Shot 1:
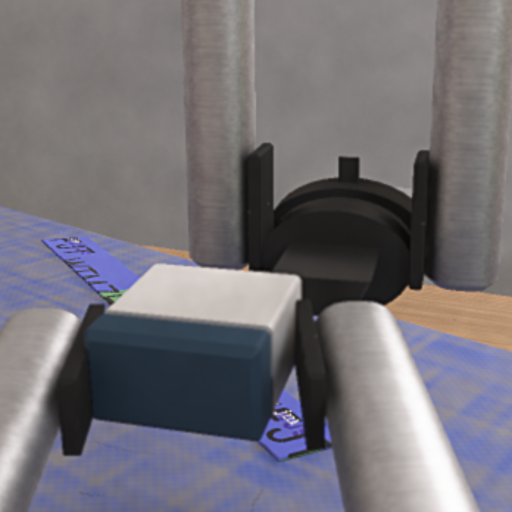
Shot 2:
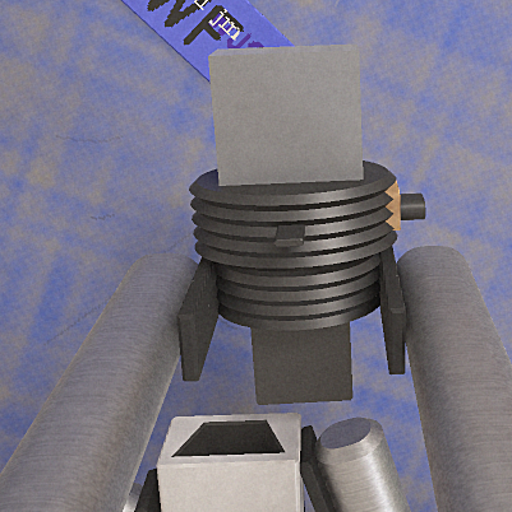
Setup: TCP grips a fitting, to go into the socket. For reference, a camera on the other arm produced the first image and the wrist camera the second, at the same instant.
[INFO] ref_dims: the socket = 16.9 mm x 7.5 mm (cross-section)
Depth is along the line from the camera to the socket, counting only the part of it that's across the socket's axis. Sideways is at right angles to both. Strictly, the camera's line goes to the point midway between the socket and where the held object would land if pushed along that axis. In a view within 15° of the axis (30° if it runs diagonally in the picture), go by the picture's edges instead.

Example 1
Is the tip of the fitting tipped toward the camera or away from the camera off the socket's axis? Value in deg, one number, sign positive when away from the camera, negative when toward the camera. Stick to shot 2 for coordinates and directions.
-2
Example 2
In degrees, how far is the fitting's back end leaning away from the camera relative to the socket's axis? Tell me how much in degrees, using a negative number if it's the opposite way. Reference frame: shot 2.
2
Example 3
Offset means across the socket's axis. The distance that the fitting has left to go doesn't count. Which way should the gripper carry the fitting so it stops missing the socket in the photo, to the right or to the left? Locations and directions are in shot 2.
It should carry it to the left.
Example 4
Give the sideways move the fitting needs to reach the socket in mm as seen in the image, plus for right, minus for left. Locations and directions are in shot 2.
-12.4 mm
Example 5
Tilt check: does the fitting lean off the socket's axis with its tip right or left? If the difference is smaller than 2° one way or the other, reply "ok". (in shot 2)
ok
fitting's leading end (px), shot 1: [319, 297]
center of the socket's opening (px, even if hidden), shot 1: [226, 308]
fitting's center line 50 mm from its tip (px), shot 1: [358, 211]
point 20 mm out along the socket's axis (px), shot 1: [260, 261]
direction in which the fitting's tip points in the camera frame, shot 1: [-0.23, 0.24, -0.94]
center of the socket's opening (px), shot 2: [232, 437]
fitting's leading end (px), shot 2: [305, 391]
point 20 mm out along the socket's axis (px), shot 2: [224, 330]
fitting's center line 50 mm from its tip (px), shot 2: [288, 90]
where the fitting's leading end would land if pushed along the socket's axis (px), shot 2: [307, 432]
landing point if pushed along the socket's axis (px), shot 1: [309, 319]
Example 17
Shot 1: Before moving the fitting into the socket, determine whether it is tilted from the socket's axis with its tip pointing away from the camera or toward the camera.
toward
